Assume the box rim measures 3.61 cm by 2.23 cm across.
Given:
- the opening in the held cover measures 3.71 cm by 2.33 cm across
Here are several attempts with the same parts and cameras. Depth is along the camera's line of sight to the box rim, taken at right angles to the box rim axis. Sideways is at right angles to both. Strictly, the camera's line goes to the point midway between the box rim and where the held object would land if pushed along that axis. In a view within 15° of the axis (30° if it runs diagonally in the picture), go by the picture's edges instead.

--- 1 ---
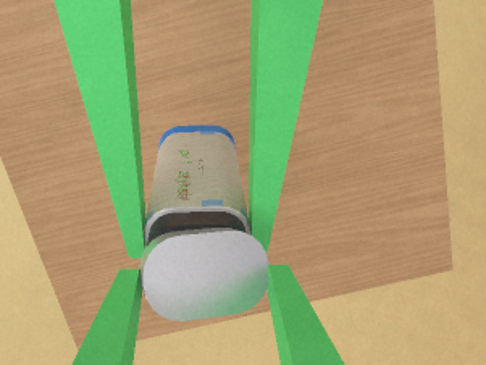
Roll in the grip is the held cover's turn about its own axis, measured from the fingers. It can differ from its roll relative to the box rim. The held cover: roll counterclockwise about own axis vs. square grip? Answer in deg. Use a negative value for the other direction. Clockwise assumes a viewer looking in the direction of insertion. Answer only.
3
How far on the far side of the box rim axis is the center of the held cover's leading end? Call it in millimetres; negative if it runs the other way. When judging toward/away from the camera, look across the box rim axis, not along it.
-0.1
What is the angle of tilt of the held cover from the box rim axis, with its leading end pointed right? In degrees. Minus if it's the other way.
-11
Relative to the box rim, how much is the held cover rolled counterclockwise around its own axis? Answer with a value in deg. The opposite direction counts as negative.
0

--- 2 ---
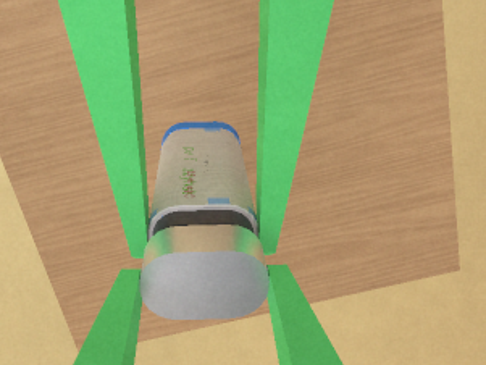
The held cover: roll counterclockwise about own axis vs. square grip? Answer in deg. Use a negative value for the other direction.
0
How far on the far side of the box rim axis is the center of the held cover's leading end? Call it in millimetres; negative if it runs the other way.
0.0
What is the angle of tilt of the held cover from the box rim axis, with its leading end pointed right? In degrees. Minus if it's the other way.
0
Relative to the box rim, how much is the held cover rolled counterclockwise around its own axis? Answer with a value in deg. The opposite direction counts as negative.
0

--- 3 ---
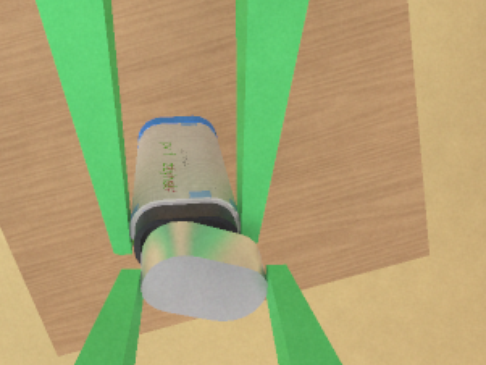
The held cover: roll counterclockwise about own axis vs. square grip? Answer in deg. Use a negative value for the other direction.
-24
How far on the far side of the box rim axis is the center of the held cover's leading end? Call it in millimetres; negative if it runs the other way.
0.5
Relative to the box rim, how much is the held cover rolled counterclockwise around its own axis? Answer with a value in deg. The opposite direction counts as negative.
-23

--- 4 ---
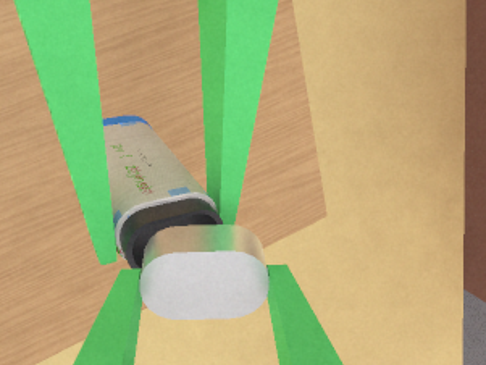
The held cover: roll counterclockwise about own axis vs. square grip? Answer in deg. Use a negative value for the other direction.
0
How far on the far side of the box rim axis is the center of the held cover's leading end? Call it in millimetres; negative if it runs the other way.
2.3
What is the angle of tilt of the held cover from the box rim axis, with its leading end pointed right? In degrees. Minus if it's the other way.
19
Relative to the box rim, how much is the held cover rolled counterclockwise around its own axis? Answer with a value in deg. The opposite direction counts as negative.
0

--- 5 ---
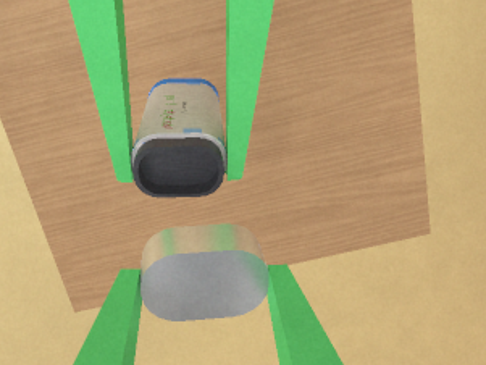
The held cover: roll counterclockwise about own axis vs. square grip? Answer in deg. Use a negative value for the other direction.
0
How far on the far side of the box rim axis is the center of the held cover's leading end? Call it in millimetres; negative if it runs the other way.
12.4
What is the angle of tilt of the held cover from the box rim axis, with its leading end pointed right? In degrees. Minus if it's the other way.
-4
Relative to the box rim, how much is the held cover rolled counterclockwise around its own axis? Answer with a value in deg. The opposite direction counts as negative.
0

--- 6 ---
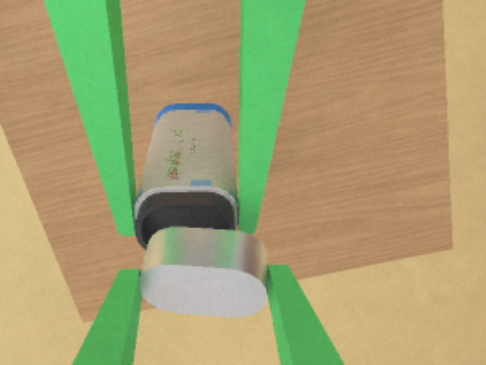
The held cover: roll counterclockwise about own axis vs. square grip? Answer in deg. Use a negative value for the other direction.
1
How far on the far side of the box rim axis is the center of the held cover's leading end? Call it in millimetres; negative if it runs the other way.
-2.4
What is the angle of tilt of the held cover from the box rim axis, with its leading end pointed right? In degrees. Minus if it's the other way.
5
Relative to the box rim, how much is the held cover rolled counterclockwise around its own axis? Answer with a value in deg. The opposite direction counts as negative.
0

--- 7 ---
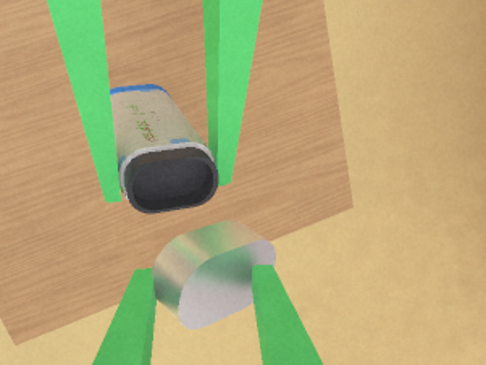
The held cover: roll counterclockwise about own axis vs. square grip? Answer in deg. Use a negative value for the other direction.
-9
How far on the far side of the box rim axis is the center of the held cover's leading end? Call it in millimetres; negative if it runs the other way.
9.5
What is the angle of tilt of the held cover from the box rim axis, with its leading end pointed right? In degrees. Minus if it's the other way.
-20
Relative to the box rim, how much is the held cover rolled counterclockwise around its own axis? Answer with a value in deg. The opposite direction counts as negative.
-8
